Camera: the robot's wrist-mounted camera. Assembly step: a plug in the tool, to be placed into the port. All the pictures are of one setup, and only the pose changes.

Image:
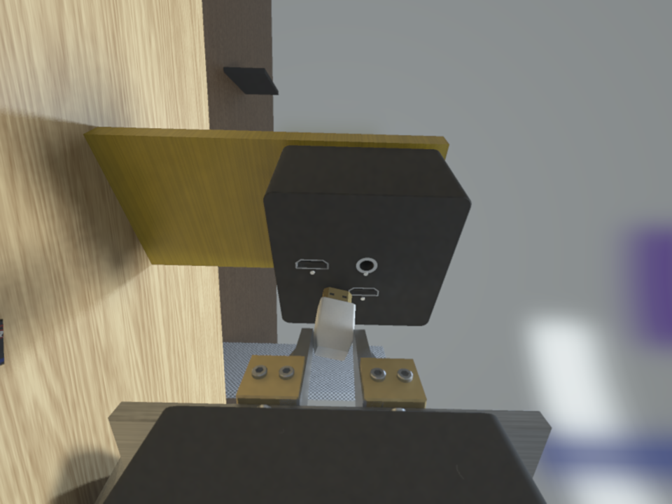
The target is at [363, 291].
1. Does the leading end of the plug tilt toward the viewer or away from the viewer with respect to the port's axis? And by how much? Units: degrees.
1° away
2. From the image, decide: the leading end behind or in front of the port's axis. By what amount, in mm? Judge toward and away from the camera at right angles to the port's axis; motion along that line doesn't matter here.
2 mm in front
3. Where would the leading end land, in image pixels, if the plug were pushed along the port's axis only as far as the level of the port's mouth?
[337, 288]
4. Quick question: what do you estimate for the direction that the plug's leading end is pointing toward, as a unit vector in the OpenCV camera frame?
[0.08, -0.64, 0.76]

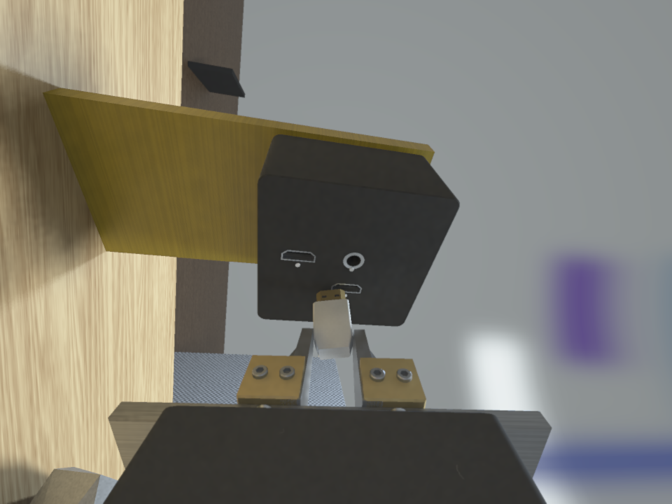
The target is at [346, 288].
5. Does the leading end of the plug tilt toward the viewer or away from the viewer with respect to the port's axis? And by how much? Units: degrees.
0°
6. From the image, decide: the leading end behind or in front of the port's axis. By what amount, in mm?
1 mm behind
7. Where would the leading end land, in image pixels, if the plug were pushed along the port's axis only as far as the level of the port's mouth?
[330, 290]
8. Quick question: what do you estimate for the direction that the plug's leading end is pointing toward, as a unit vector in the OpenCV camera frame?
[-0.06, -0.62, 0.78]

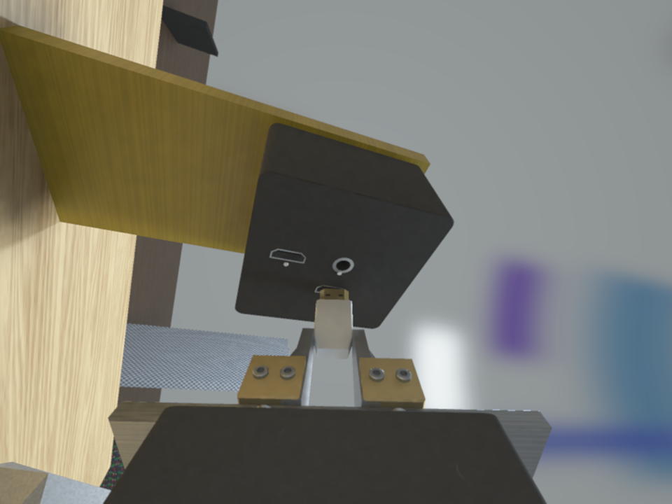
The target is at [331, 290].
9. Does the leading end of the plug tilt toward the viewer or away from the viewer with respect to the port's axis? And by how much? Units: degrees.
2° away
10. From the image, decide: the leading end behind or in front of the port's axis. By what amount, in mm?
0 mm
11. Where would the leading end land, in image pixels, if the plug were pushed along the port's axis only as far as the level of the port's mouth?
[334, 290]
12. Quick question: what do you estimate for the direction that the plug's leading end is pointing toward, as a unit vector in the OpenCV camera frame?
[0.01, -0.65, 0.76]

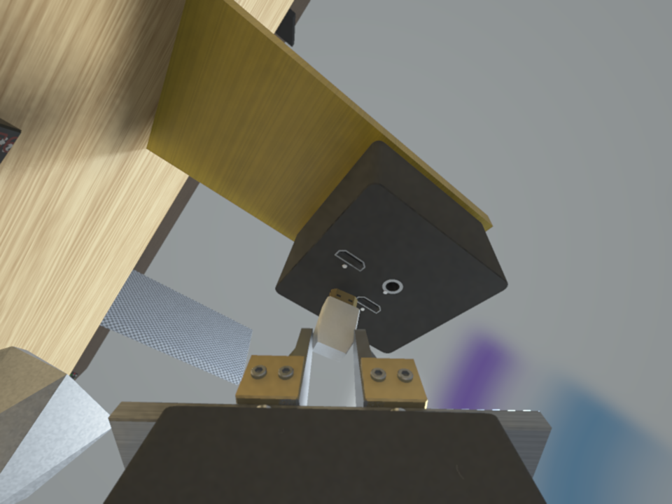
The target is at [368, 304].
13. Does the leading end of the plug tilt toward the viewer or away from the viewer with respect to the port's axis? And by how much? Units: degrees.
3° away
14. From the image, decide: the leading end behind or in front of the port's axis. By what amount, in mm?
9 mm in front
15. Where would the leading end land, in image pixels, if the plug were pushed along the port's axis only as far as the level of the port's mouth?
[345, 289]
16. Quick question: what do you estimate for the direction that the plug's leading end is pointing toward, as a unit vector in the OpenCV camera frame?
[0.21, -0.58, 0.79]

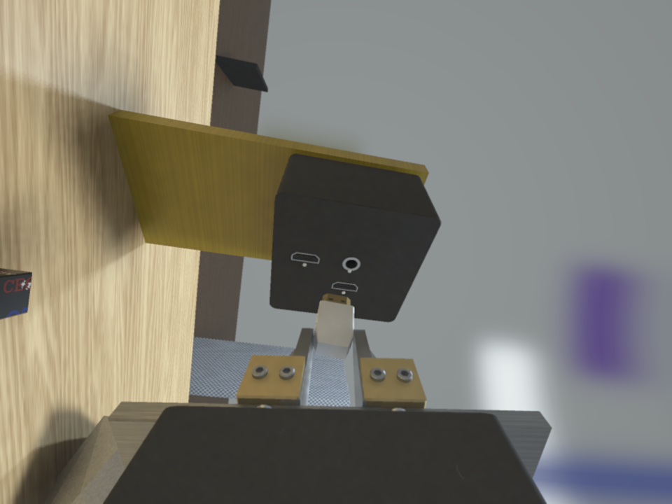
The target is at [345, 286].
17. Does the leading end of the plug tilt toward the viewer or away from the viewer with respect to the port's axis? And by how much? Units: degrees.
9° away
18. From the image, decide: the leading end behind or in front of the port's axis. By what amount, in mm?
14 mm in front
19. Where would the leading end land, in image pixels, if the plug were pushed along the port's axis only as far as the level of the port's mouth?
[337, 269]
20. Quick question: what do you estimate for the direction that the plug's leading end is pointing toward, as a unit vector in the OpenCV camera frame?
[0.06, -0.50, 0.87]

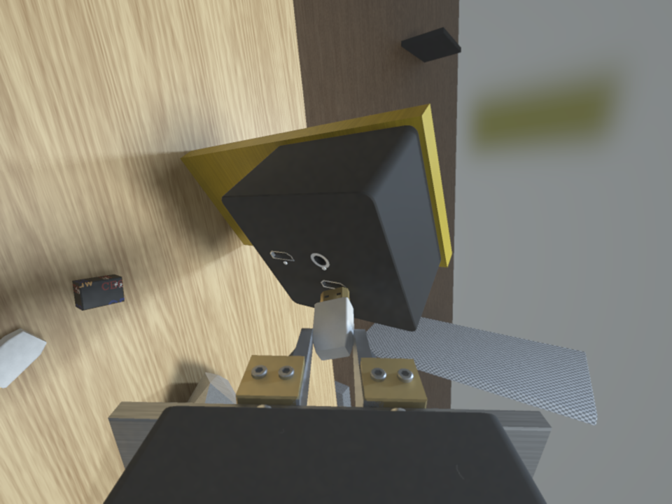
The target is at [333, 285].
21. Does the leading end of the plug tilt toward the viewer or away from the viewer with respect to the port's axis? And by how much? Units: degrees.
19° away
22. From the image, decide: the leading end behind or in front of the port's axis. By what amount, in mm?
1 mm in front
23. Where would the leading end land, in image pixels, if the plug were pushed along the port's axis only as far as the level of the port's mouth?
[337, 286]
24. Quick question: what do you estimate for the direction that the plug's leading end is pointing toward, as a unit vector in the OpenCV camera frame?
[0.01, -0.65, 0.76]

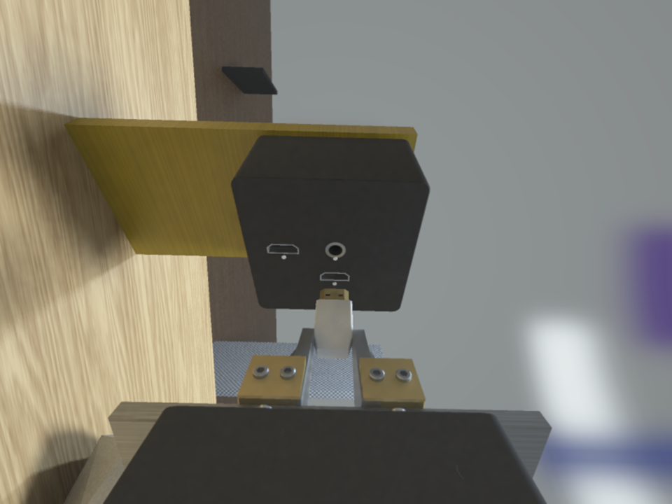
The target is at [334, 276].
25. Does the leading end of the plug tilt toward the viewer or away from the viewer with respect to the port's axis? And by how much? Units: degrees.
0°
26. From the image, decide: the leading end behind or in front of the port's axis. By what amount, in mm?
0 mm
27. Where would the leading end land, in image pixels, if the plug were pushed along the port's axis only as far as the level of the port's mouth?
[334, 276]
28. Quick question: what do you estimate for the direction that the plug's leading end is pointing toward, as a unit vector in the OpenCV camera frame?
[0.01, -0.65, 0.76]

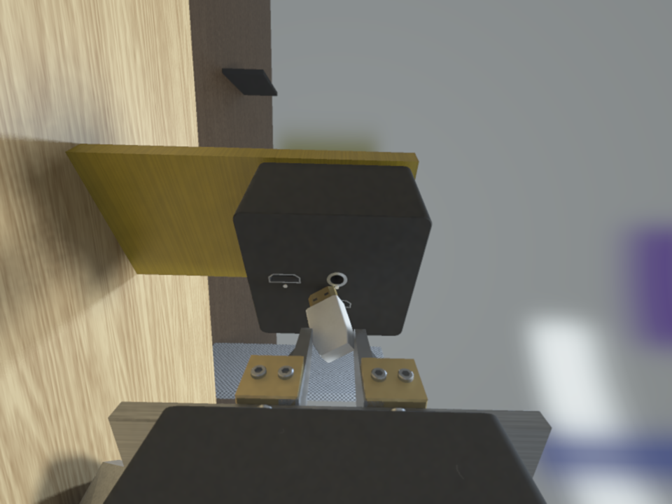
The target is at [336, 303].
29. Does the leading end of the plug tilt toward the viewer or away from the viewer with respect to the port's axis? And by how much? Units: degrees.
1° away
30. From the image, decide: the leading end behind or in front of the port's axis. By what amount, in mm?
10 mm in front
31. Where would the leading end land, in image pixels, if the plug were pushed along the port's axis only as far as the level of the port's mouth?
[321, 289]
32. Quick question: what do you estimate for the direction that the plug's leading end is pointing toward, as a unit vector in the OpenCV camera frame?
[-0.24, -0.63, 0.74]
